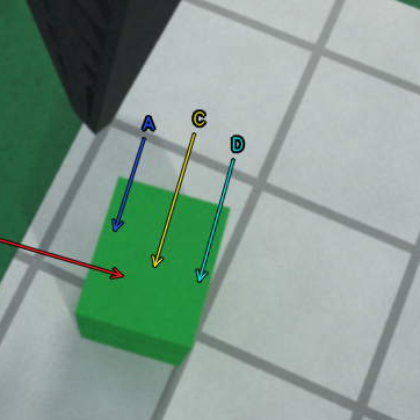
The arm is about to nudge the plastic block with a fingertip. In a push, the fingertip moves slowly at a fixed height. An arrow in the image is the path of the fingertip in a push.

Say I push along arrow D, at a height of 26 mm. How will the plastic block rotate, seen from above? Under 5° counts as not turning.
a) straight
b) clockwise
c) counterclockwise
b

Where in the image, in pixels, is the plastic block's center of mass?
(150, 277)

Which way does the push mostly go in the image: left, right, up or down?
down
